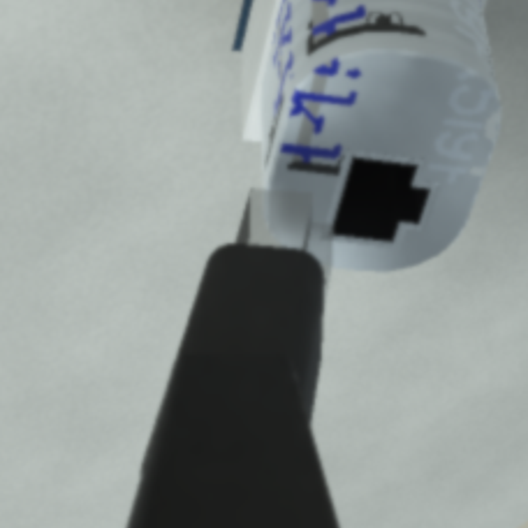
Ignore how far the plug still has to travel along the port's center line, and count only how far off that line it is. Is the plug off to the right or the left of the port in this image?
The left

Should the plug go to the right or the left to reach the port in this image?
The right

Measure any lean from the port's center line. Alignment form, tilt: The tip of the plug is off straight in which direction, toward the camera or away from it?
The tip is off straight by 22° away from the camera.

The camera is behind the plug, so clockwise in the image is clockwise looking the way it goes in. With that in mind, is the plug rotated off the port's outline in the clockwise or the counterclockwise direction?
It's rotated off in the counterclockwise direction.

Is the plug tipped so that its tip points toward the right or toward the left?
Its tip points toward the right.

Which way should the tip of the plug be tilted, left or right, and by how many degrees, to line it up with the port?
Left, 6 degrees

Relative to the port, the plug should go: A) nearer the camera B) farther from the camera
B
